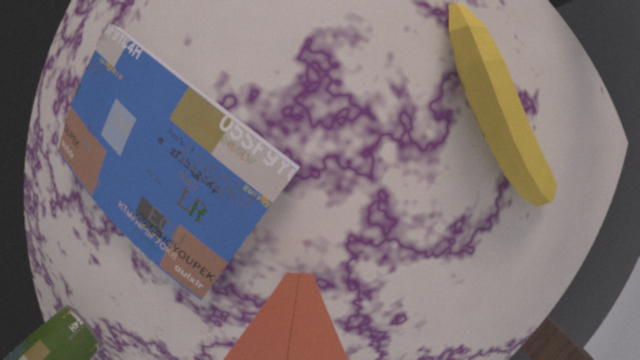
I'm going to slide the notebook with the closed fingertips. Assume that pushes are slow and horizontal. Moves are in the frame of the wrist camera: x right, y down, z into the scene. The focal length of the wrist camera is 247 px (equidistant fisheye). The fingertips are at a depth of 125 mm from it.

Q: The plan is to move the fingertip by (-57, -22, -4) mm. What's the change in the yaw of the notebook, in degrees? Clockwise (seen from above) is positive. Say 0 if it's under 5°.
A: 9

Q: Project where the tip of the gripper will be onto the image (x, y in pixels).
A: (195, 238)

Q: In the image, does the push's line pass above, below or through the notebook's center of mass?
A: Below it

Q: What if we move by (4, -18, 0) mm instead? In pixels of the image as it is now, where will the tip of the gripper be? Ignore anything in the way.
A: (306, 249)

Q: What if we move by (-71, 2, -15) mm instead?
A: (169, 281)

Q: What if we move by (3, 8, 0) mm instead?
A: (306, 292)
